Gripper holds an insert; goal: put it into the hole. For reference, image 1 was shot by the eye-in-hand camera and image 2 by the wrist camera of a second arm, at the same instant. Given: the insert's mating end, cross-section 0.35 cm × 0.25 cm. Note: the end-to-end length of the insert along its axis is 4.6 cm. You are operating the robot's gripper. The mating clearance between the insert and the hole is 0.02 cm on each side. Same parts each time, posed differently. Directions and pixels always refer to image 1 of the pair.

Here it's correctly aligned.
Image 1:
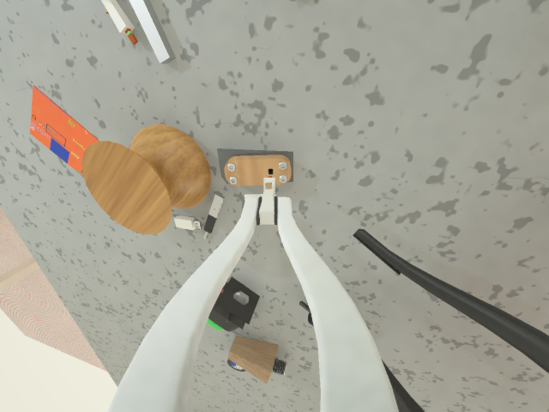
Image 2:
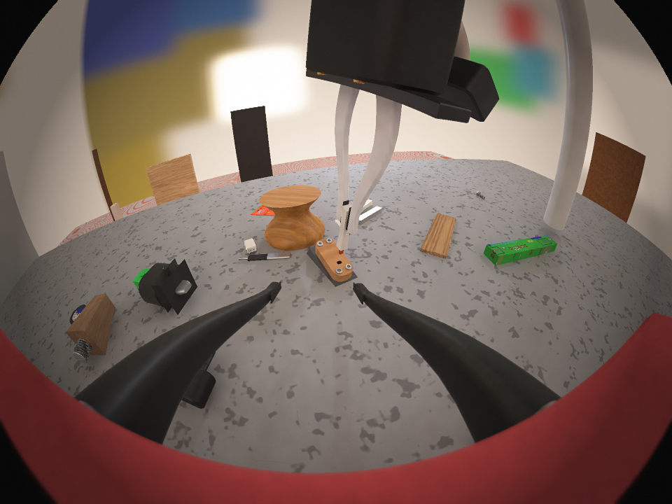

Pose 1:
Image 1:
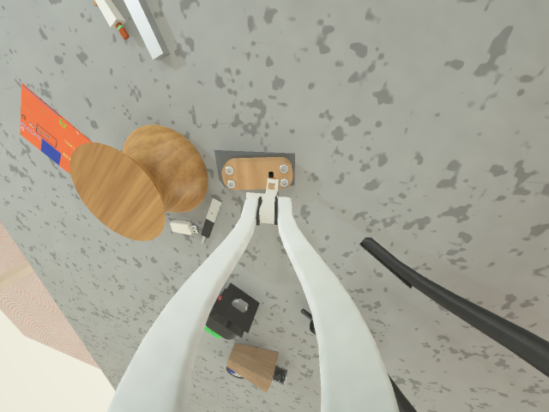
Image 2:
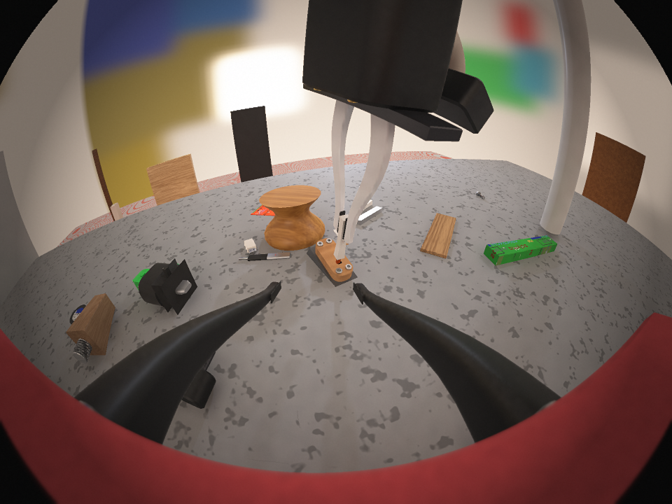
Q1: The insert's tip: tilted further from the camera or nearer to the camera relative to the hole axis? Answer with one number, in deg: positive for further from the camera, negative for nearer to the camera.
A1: 2
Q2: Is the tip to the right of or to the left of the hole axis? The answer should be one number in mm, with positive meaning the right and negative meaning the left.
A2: 1.7
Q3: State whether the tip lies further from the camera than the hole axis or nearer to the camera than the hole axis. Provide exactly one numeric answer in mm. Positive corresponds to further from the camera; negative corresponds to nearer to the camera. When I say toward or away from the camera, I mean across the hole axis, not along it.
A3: 2.4
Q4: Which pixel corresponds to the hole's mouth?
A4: (271, 174)
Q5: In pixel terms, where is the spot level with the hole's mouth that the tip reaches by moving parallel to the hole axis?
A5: (273, 178)

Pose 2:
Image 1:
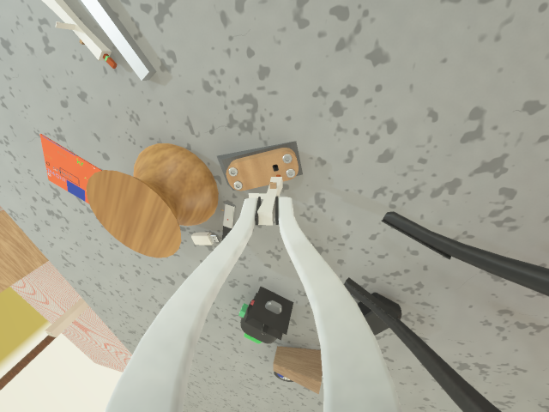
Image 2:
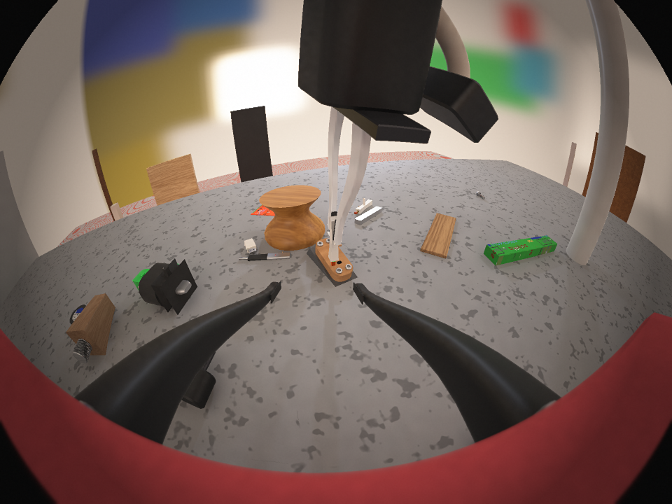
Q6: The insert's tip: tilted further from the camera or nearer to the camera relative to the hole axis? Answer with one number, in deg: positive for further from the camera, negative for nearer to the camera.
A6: -2
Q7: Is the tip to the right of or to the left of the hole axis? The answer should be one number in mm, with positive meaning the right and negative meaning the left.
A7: 1.9
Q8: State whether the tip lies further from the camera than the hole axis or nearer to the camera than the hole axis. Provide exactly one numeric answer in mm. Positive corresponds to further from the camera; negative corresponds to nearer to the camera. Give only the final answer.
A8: 5.9
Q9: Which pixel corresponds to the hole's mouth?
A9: (275, 167)
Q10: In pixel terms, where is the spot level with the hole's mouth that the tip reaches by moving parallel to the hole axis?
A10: (278, 176)

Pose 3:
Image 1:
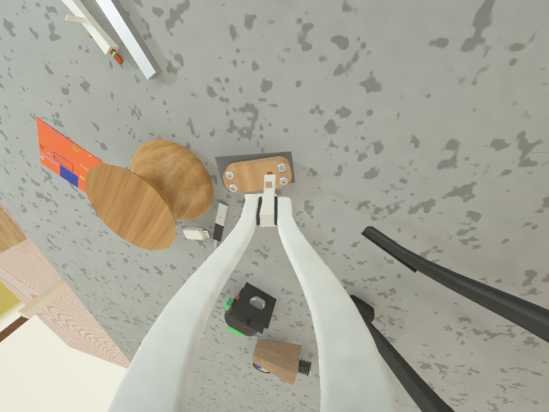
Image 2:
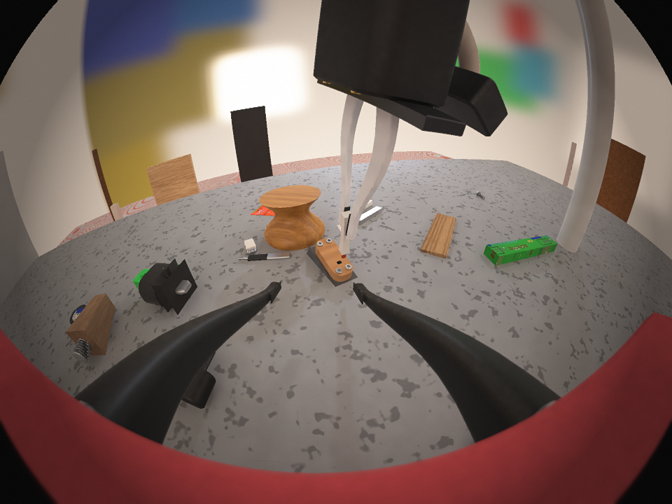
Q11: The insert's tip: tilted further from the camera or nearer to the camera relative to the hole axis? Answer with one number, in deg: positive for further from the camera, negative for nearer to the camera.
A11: -4
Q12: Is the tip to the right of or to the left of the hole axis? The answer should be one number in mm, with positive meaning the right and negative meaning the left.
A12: 0.2
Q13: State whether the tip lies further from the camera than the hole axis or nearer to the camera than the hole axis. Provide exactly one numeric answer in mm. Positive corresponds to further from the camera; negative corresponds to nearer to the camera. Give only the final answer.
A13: -3.0
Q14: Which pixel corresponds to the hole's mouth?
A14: (270, 174)
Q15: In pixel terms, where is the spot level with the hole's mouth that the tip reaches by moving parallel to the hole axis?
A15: (270, 170)
